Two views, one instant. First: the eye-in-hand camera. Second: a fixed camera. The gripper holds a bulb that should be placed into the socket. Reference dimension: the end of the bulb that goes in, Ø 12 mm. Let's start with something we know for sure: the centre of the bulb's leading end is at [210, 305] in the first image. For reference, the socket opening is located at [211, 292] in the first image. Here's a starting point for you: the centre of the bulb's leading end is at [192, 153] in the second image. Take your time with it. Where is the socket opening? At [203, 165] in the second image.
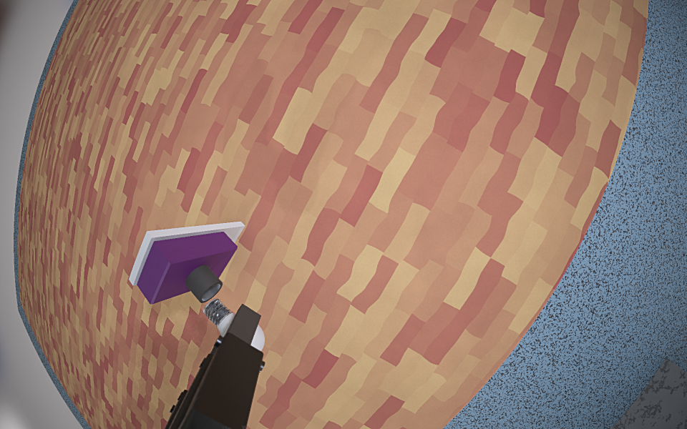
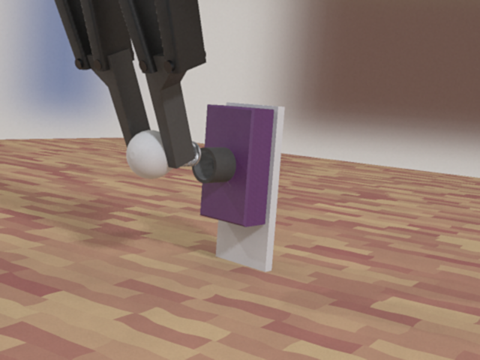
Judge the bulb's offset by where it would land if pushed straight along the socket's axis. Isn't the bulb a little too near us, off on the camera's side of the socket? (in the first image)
Yes

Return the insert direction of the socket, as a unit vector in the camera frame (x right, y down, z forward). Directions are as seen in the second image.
[0.69, -0.04, 0.73]

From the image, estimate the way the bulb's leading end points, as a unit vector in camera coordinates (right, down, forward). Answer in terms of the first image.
[-0.78, -0.59, 0.20]

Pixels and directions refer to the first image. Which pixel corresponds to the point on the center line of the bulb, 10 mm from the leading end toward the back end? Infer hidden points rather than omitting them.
[223, 318]

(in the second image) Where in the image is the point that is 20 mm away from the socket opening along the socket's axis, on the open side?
[171, 166]

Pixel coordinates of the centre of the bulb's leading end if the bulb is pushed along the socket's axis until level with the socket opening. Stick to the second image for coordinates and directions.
[202, 153]

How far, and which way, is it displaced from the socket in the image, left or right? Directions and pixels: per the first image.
5.0 mm left

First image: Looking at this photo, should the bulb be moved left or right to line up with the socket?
It should be moved right.

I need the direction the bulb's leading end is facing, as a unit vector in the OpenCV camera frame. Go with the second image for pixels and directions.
[0.65, -0.05, 0.76]

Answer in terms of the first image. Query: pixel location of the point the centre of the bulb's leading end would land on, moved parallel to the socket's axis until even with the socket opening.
[203, 297]

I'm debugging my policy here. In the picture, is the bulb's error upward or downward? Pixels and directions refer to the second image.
Upward
